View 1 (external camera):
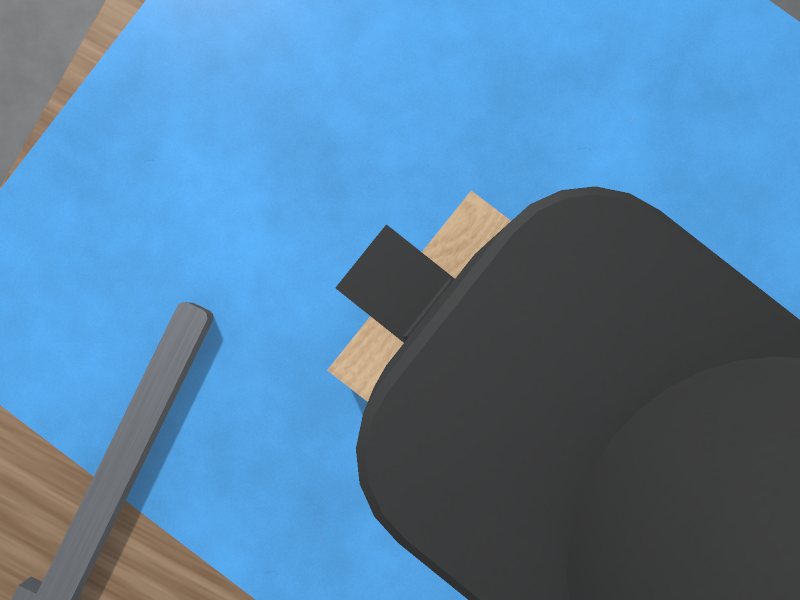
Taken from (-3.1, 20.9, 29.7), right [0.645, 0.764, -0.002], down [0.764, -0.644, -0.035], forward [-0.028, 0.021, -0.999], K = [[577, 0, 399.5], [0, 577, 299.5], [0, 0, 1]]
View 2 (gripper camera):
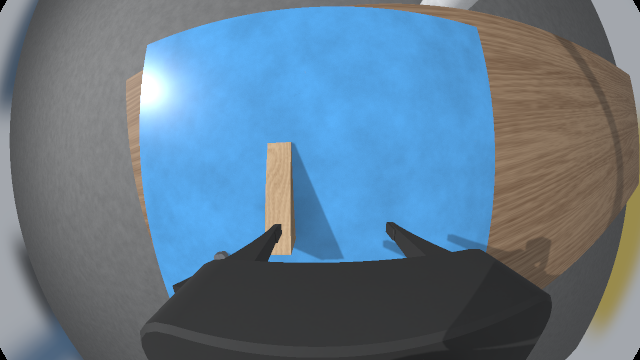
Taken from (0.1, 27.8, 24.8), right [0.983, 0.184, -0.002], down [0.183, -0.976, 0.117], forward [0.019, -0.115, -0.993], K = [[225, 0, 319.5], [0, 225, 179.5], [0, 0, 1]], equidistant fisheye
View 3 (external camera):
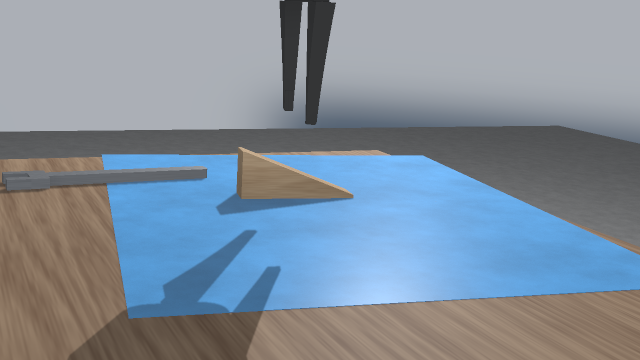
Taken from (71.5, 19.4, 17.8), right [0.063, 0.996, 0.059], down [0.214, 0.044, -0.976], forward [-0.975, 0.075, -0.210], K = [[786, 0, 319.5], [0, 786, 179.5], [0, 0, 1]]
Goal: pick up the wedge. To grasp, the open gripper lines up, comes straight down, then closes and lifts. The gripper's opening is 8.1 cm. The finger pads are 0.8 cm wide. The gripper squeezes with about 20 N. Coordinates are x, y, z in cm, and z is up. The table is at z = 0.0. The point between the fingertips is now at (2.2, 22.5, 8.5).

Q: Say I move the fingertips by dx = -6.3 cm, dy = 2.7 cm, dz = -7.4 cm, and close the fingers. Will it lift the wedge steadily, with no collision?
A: Yes.

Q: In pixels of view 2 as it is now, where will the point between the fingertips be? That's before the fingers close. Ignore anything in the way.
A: (276, 171)

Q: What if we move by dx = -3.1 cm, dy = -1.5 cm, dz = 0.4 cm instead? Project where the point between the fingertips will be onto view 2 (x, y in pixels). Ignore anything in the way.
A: (291, 241)

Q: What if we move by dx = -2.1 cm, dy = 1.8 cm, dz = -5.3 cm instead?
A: (313, 189)

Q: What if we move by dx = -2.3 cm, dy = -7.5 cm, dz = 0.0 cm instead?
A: (290, 301)

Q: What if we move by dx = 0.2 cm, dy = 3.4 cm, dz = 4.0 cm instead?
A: (354, 195)

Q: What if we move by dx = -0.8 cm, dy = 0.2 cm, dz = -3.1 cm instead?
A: (323, 213)

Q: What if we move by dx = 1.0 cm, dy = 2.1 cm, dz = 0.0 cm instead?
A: (353, 204)

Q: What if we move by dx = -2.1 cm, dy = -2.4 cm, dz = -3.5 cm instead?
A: (304, 236)

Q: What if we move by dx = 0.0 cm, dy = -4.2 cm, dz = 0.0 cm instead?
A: (324, 275)
